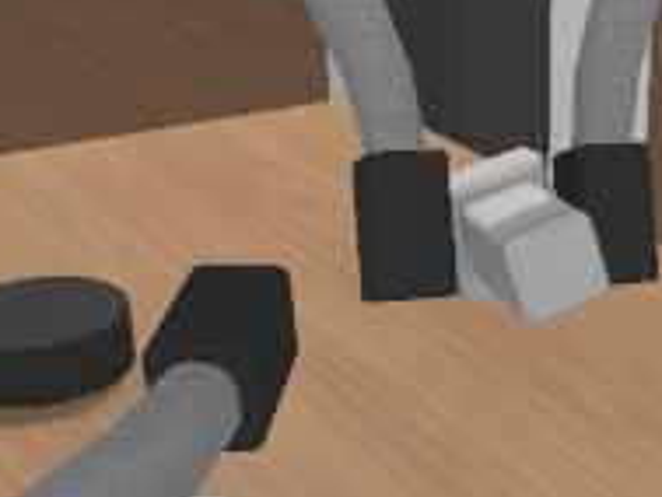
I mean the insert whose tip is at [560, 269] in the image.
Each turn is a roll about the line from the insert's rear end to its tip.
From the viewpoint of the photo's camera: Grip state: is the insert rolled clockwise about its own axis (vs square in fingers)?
No
